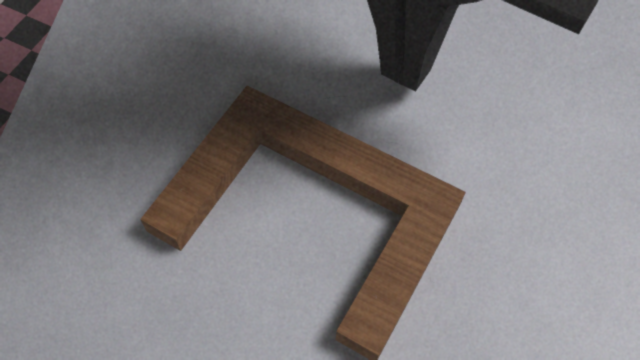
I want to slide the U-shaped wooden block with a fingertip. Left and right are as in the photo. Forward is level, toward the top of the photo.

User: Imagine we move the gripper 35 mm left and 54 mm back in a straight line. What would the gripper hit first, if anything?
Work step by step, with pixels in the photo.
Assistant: Path of the gripper's tip: (405, 73) to (324, 182)
Height above the table: 6 mm to 6 mm
After 36 mm, a finger hits the U-shaped wooden block at (373, 147).
Answer: The U-shaped wooden block
